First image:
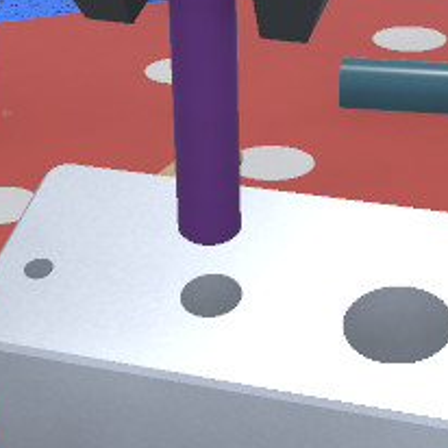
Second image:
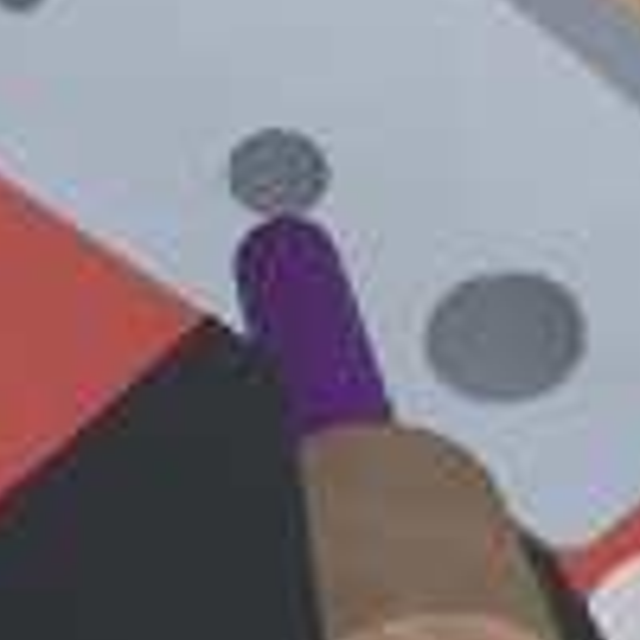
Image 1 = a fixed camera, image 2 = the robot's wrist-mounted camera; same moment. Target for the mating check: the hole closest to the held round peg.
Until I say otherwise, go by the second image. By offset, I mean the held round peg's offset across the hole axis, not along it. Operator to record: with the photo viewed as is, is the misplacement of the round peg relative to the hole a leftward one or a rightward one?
Rightward

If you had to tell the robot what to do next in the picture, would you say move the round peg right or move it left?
I'd say move it left.

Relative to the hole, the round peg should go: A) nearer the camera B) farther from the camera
A

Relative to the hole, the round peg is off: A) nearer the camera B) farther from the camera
B

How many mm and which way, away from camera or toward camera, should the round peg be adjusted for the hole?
0.9 mm toward the camera.

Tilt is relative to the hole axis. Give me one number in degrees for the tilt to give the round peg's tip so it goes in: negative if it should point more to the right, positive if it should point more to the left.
-8°

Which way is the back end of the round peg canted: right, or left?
It's canted right.

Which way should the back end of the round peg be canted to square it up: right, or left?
It should be canted left.

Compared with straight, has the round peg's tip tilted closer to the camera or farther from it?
Farther from the camera.
